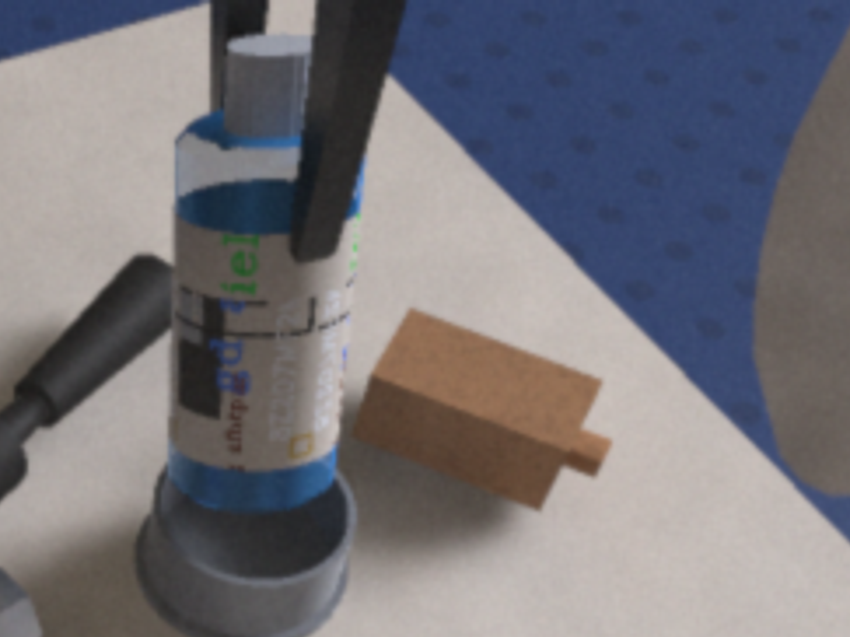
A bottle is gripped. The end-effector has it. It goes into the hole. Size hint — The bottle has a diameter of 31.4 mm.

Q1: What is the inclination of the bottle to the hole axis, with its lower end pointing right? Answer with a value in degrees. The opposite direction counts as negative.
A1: 9

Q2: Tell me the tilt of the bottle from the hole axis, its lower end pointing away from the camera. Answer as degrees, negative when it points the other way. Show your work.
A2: If it were straight, the bottle would be seen about 44° from end-on
It's seen about 64° from end-on
Its top leans 64 - 44 = 20° away from the camera, so its lower end points toward the camera
So: -20

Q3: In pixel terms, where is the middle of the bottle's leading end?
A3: x=249, y=480

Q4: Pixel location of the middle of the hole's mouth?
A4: x=254, y=505

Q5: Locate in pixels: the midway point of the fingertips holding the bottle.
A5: x=269, y=198

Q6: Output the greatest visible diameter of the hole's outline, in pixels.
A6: 189 px

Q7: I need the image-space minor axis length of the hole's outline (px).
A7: 141 px

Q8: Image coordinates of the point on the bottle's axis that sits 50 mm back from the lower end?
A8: x=266, y=207

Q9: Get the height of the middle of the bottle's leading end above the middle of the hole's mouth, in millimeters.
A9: 7.1 mm

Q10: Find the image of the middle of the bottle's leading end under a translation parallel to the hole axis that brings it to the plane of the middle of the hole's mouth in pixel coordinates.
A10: x=243, y=505

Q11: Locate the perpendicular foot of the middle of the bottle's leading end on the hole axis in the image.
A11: x=261, y=480
